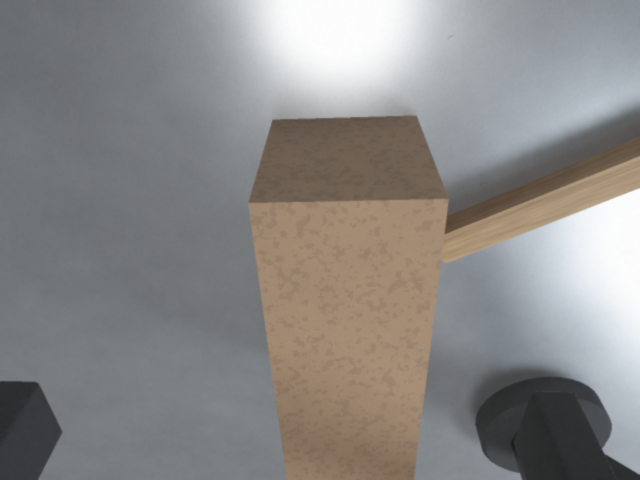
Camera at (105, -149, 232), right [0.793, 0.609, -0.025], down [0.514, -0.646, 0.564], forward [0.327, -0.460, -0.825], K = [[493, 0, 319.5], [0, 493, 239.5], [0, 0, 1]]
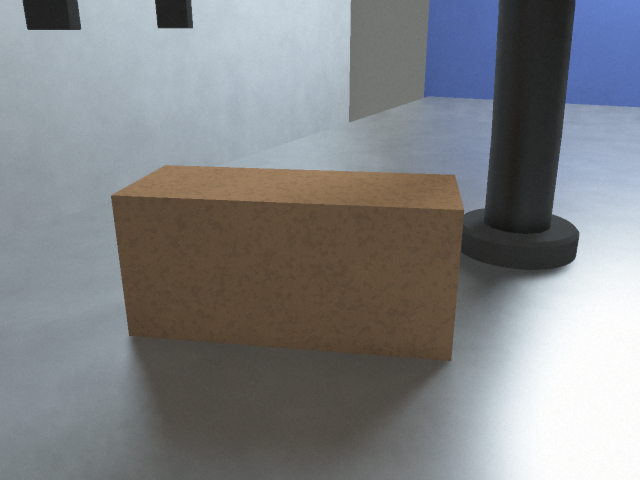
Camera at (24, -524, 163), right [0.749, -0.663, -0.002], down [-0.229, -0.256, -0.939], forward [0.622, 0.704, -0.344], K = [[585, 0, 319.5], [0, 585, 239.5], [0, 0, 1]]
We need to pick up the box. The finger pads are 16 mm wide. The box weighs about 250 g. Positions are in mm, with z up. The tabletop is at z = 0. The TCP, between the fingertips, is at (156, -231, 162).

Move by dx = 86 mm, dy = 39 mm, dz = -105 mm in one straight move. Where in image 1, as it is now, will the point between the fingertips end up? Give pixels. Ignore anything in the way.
(525, 238)

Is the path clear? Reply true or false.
false
